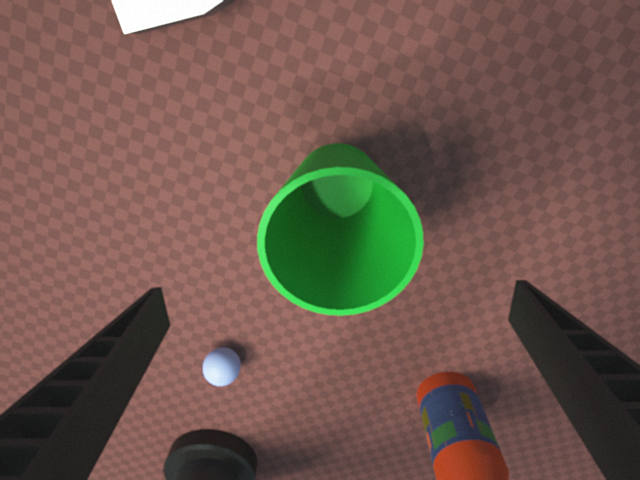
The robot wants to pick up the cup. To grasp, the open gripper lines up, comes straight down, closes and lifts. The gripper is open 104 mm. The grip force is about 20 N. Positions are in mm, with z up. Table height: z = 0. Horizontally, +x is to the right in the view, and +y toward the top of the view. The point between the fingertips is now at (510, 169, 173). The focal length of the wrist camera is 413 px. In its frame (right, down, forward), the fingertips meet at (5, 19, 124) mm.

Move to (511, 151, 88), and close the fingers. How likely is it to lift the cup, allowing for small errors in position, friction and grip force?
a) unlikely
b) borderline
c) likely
c

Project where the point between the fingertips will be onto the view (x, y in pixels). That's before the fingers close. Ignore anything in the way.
(335, 235)

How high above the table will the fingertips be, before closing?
88 mm
